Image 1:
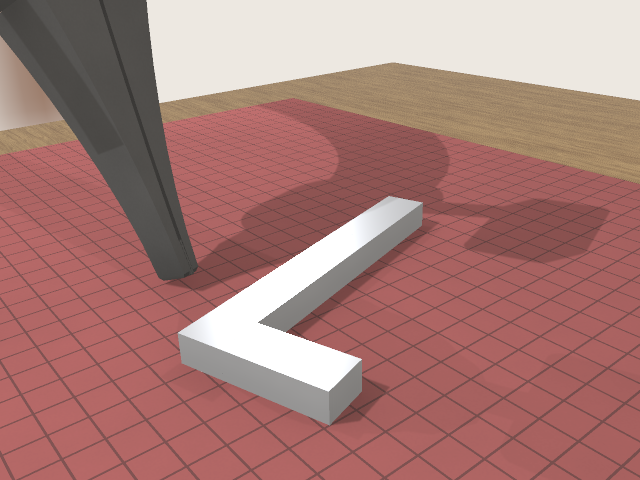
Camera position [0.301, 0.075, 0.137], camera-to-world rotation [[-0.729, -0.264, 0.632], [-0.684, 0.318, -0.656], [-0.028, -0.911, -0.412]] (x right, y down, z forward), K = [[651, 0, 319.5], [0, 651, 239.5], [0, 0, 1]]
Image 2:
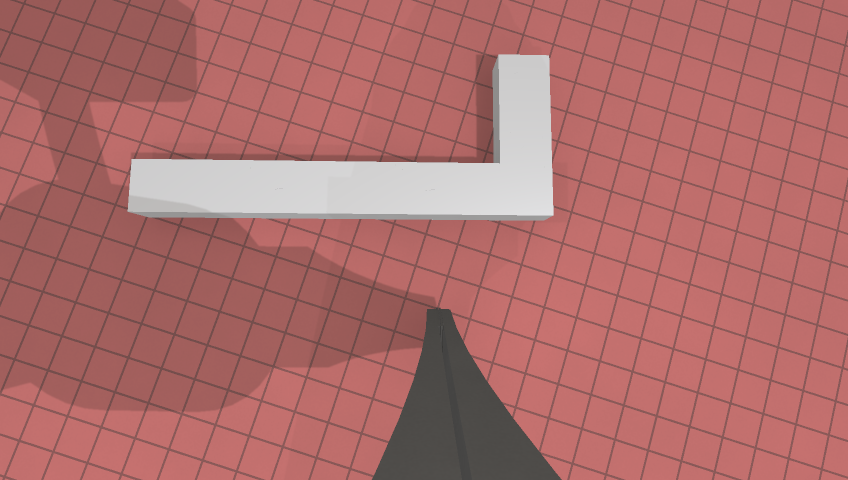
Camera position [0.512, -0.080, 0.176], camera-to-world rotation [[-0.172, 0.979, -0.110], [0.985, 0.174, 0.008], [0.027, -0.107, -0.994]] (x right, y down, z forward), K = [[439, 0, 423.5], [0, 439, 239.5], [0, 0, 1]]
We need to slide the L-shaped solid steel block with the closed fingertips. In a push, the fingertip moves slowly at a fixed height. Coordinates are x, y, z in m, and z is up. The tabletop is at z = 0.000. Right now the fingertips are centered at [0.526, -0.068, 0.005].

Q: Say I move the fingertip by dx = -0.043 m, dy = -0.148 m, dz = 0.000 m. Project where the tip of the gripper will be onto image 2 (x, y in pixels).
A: [85, 153]

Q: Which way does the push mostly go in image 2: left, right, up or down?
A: left

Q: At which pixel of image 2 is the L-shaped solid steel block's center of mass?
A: [385, 174]

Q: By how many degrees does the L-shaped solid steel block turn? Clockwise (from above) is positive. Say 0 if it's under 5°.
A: 10
